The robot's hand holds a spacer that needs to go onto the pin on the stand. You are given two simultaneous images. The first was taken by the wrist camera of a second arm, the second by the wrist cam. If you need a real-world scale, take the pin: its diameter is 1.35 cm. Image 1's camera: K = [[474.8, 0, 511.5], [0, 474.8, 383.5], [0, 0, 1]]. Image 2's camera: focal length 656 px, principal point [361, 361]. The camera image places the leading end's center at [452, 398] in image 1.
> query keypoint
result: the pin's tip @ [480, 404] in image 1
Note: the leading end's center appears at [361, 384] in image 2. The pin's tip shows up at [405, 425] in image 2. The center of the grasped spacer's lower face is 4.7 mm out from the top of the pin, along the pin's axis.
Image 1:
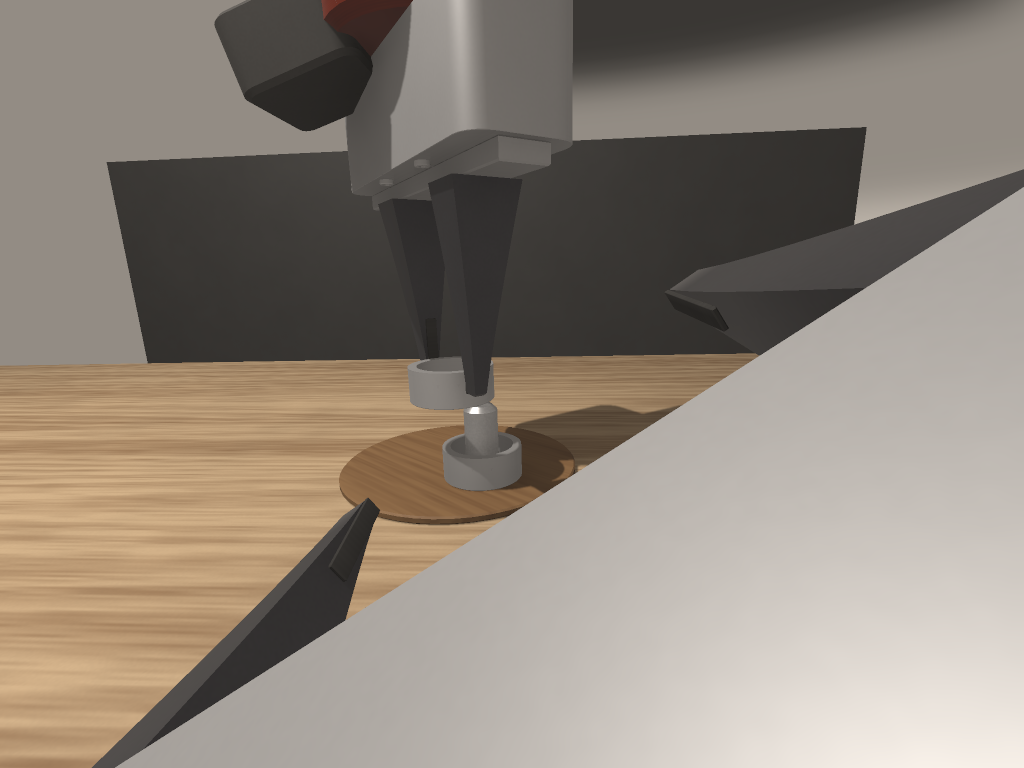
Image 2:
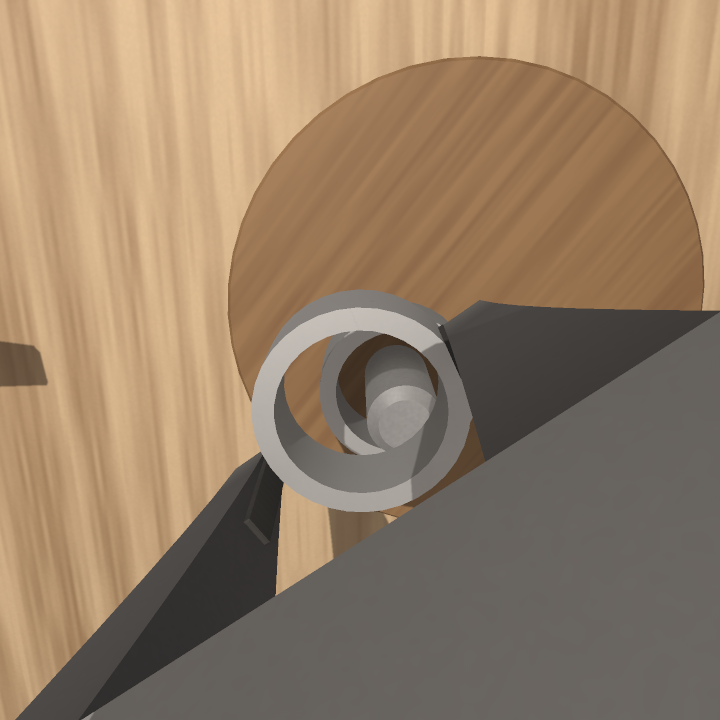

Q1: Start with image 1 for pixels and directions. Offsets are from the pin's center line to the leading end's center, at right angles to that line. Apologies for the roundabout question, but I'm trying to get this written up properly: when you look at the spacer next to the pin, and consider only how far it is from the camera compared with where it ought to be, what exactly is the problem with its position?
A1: It's too close to the camera
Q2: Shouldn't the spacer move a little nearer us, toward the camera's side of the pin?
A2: No
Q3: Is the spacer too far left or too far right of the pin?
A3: left
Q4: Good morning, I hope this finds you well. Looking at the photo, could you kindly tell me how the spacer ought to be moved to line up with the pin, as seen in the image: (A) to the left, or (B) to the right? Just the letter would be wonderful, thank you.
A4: B
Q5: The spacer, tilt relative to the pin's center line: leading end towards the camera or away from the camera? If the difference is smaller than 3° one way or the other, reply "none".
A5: none
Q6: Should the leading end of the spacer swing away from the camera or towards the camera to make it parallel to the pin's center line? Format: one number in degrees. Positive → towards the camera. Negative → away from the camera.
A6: 1
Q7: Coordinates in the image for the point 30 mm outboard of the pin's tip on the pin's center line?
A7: [476, 329]
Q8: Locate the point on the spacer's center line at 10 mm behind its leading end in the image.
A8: [451, 372]
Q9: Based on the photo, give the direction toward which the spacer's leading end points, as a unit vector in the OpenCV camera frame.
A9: [0.03, 0.97, 0.24]
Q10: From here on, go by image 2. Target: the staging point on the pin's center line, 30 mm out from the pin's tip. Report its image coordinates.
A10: [422, 514]
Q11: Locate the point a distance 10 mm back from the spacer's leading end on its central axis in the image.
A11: [361, 407]
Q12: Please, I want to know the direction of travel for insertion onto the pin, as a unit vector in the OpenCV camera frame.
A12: [-0.01, -0.30, 0.95]
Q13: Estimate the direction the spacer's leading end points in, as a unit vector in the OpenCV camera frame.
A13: [0.00, -0.30, 0.95]
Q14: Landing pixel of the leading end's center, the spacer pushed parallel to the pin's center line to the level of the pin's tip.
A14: [360, 375]
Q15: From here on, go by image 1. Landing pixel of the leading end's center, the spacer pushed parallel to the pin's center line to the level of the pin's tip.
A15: [453, 410]
